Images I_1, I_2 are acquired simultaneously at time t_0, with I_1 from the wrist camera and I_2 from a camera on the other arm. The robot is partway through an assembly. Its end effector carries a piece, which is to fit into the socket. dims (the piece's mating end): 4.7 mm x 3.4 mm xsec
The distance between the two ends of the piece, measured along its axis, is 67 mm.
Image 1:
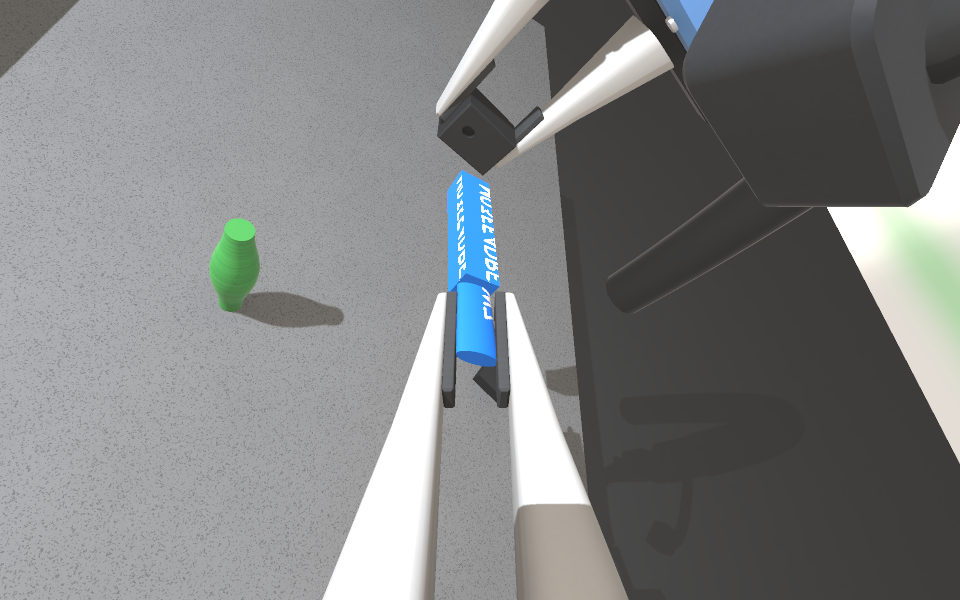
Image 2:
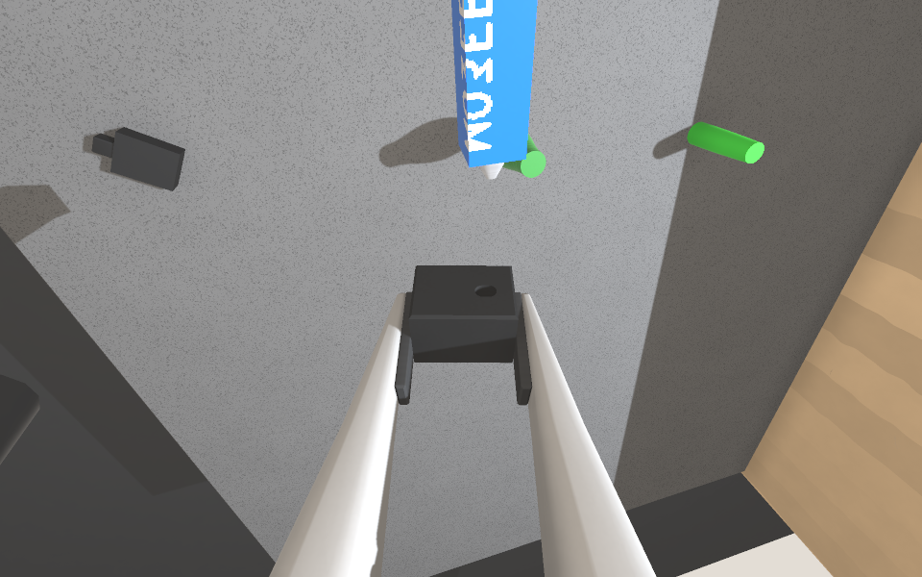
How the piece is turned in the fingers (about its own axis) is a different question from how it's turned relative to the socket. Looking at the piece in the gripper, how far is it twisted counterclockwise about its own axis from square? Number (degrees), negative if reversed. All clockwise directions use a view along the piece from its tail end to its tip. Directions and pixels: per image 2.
-32

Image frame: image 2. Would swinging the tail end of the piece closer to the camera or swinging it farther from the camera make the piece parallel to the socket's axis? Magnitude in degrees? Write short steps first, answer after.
If it were straight, the piece would be seen about 62° from end-on
It's seen about 60° from end-on
Its tail end leans 62 - 60 = 2° closer to the camera, so its tip points farther from the camera
So: farther, 2°

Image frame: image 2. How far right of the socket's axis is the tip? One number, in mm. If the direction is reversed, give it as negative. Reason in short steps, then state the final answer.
Tip at (491, 177), socket at (485, 290)
Gap along the axis ≈ 28.4 mm
Pushed straight in, it lands at (485, 290)
Its miss has a component of 0.6 px left
Scale that way ≈ 4.4 px/mm
Offset = 0.6 / 4.4 = 0.1 mm
So: -0.1

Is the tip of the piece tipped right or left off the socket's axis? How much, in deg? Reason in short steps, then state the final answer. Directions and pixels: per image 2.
Tip at (491, 177)
20 mm back along its center line: (491, 54)
If it were straight, that would be at (497, 53)
The difference has a component of 5.4 px left
At about 6.8 px/mm, that's 5.4 / 6.8 = 0.8 mm
Its tail end leans asin(0.8 / 20) = 2° that way, so its tip points right
So: right, 2°
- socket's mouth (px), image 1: (468, 131)
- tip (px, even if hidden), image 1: (467, 177)
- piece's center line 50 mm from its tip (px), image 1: (474, 298)
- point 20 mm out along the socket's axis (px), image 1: (467, 162)
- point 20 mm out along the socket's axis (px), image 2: (489, 216)
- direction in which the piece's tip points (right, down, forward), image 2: [0.04, 0.71, 0.70]
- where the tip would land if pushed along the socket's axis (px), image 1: (468, 132)
